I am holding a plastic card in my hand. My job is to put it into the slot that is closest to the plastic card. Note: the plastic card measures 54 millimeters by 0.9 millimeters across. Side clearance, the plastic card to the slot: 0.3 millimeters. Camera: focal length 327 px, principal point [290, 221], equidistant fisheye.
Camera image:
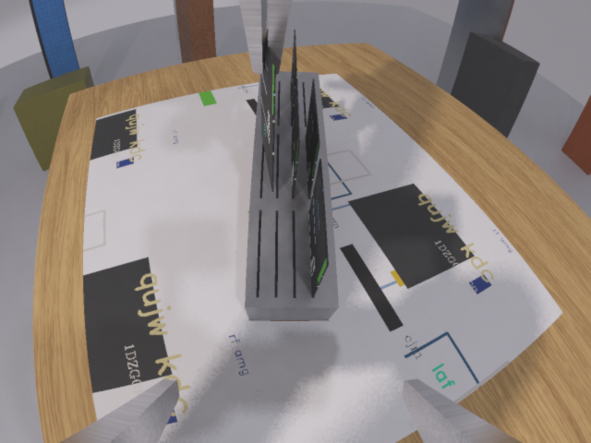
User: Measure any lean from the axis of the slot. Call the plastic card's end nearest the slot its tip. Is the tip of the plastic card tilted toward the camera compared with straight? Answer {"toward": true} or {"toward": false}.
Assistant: {"toward": true}
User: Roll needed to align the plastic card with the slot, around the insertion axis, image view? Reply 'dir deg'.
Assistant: cw 9
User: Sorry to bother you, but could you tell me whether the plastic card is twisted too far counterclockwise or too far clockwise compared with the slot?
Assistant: Counterclockwise
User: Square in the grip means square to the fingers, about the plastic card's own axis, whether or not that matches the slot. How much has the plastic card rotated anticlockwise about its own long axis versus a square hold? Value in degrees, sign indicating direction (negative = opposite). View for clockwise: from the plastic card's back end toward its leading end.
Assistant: +15
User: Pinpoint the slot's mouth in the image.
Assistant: [262, 163]
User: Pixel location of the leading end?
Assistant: [266, 160]
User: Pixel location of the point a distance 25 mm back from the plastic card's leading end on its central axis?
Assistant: [266, 132]
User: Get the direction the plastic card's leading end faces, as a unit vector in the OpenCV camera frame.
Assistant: [-0.05, 0.55, 0.83]
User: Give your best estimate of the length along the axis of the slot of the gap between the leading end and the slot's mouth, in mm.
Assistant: 3.1
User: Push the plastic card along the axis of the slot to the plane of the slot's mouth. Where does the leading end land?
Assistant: [267, 163]
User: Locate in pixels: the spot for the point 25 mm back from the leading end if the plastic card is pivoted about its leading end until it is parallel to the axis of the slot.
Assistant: [266, 135]
